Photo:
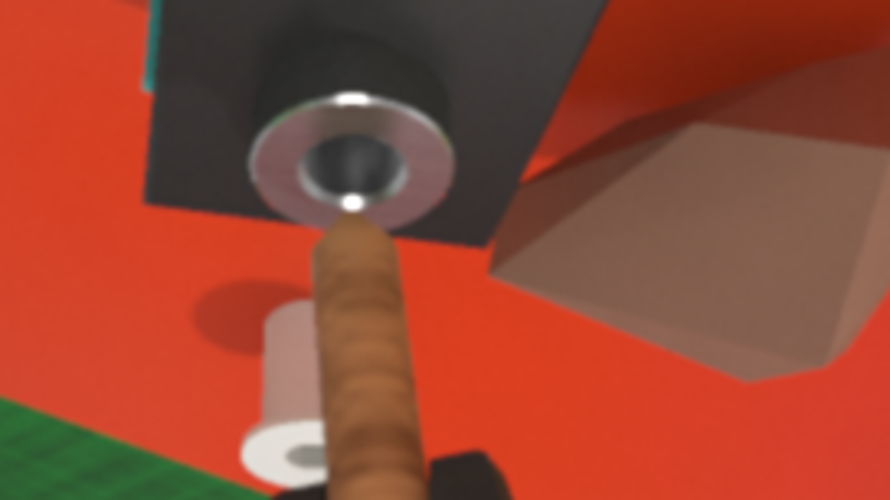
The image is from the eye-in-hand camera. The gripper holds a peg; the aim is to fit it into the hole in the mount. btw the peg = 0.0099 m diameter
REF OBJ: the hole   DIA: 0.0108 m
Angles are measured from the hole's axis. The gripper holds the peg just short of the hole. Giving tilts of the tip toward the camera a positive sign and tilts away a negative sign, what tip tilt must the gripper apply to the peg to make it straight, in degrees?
+3.7°
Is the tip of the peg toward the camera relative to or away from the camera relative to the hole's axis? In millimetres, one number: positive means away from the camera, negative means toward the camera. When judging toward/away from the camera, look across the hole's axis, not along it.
+3.6
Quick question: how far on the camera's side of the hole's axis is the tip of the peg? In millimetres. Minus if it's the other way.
-3.6
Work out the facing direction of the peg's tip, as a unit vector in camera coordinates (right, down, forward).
[-0.10, -0.80, 0.59]
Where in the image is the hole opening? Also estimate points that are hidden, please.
[352, 172]
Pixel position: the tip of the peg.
[350, 217]
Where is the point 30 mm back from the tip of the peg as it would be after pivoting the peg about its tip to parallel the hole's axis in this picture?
[351, 447]
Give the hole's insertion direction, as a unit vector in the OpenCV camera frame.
[-0.03, -0.84, 0.54]
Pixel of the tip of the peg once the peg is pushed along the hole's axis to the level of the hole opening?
[350, 192]
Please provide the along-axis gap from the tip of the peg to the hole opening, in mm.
3.7 mm
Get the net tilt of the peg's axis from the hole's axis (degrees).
5.5°
